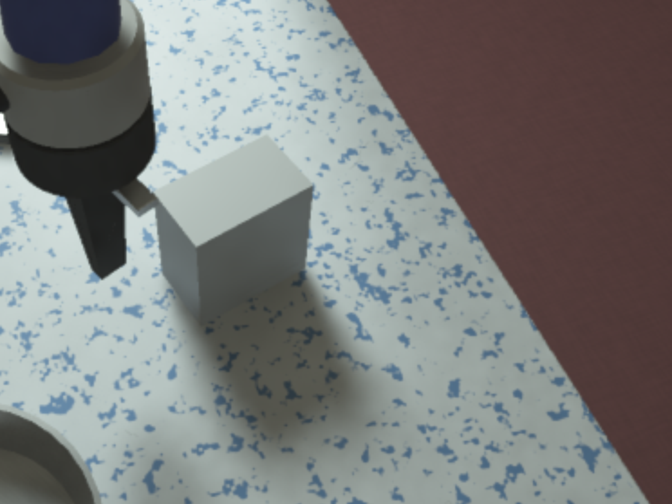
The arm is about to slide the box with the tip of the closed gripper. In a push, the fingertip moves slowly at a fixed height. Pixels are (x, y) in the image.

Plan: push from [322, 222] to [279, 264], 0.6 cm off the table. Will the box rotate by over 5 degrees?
Yes
